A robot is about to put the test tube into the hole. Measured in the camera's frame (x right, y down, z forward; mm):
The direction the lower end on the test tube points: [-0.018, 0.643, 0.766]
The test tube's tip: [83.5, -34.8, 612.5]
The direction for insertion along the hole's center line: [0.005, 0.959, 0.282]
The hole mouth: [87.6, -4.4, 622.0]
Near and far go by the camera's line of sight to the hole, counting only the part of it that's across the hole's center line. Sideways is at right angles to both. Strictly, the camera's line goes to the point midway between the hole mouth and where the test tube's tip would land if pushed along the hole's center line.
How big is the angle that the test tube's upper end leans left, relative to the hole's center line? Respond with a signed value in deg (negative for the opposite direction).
-6

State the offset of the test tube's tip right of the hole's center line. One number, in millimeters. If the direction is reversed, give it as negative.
-3.8

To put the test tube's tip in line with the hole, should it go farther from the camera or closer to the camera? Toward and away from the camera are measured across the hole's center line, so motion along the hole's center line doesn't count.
farther

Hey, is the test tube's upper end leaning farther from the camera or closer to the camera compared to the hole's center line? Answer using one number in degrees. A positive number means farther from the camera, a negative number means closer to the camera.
-33
